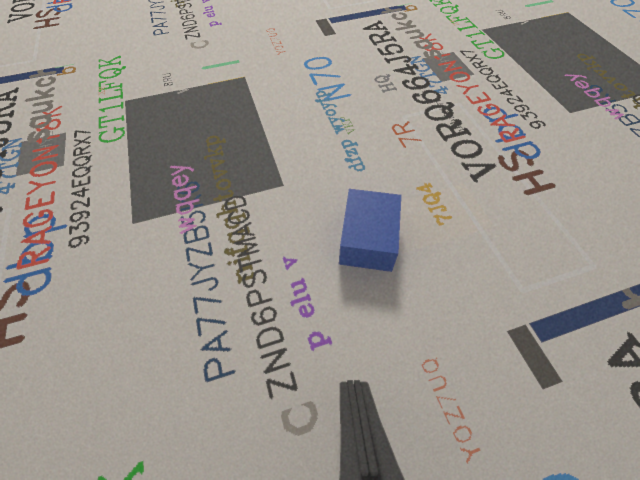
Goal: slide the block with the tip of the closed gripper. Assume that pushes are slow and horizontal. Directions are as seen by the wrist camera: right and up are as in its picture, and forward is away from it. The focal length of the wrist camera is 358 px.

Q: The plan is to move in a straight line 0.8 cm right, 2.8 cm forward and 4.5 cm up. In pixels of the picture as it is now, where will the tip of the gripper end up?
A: [368, 249]

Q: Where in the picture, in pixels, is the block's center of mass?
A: [370, 229]

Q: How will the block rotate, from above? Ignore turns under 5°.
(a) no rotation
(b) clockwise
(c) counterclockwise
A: a

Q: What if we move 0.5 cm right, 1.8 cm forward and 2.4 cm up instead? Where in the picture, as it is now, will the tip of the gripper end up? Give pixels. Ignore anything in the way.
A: [363, 304]

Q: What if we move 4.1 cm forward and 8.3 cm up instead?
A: [344, 159]

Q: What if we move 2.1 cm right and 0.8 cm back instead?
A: [427, 402]

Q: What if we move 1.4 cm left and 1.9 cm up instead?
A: [309, 331]

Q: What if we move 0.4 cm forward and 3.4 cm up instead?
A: [352, 284]

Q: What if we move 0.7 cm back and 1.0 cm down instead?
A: [355, 435]
